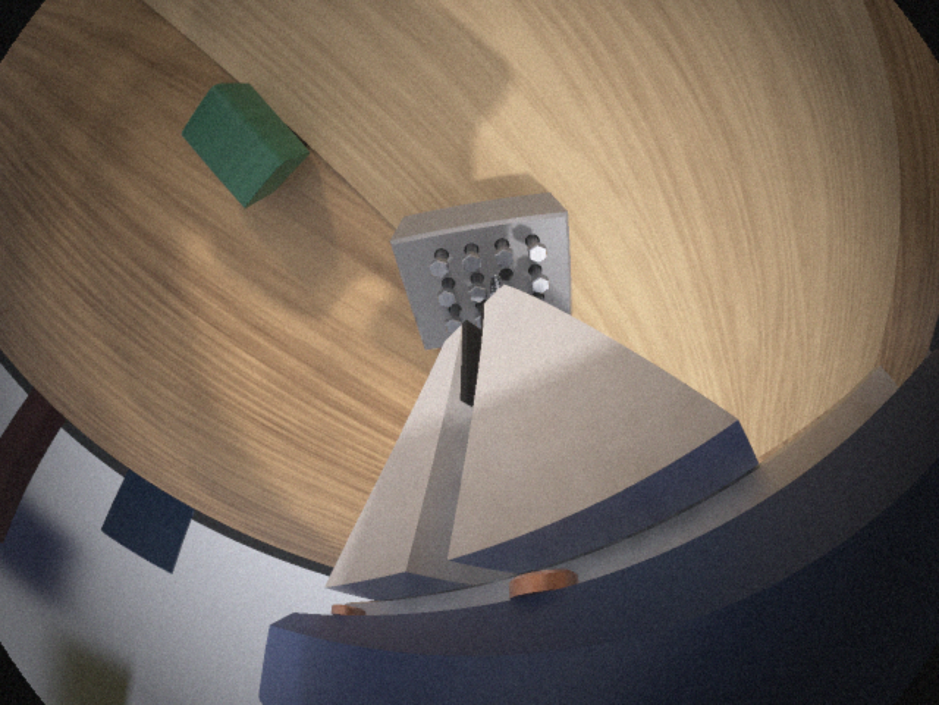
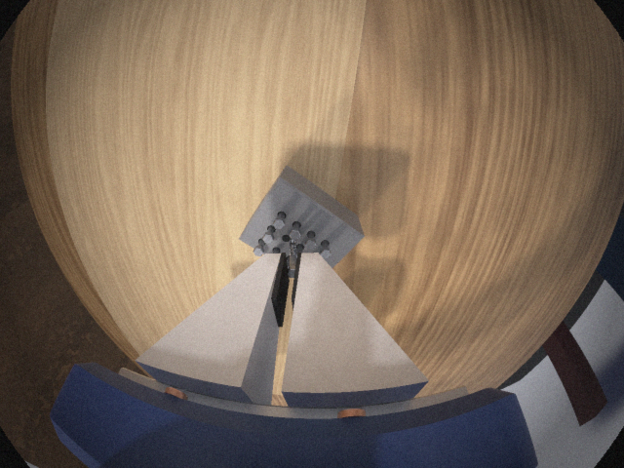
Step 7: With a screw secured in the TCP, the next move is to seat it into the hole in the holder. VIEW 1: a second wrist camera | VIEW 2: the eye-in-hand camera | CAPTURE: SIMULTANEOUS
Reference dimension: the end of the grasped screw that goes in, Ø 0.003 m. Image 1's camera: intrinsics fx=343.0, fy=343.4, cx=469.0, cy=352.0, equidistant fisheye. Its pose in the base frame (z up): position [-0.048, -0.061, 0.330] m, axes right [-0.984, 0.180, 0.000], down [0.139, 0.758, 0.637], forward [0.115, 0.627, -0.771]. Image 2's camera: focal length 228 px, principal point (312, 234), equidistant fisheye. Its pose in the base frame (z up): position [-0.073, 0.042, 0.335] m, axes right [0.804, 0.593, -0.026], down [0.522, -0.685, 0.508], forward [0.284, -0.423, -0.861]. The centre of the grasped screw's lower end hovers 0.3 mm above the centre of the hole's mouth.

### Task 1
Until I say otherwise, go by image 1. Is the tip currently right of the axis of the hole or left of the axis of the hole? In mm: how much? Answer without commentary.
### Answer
left, 3.4 mm
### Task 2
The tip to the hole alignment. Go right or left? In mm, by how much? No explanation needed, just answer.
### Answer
right, 3.4 mm
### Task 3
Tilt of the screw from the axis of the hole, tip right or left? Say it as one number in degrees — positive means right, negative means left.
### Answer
5
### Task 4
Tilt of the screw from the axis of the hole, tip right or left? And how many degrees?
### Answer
right, 5°
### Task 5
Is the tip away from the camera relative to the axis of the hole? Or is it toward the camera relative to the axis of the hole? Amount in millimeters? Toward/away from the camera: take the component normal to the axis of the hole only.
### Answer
away, 0.9 mm
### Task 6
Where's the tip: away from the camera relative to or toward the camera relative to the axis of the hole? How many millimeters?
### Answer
away, 0.9 mm
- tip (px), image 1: (495, 279)
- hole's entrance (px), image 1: (506, 274)
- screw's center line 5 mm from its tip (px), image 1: (495, 288)
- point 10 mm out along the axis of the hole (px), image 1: (509, 291)
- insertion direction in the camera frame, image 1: [0.00, -0.64, 0.77]
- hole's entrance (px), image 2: (286, 238)
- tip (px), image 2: (292, 240)
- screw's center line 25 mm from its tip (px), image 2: (293, 273)
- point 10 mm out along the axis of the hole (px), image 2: (283, 249)
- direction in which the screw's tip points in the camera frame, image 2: [-0.08, -0.50, 0.86]
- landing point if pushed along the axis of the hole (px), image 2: (292, 240)
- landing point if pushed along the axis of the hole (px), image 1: (495, 279)
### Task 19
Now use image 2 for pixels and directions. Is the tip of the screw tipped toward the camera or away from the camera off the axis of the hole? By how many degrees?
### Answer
away, 2°
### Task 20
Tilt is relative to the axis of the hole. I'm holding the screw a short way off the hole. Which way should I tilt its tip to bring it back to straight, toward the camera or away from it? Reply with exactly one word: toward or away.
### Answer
toward
